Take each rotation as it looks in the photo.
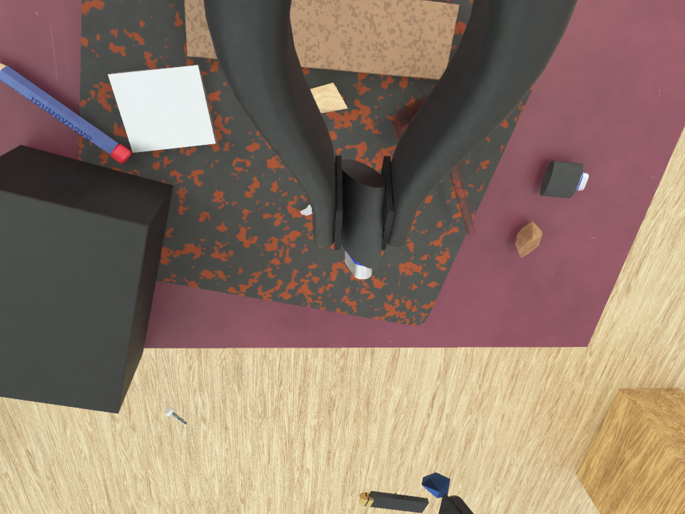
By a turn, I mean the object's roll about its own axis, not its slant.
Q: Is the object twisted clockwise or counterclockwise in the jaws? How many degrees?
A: Counterclockwise, 16 degrees

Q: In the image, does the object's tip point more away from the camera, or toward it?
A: Away
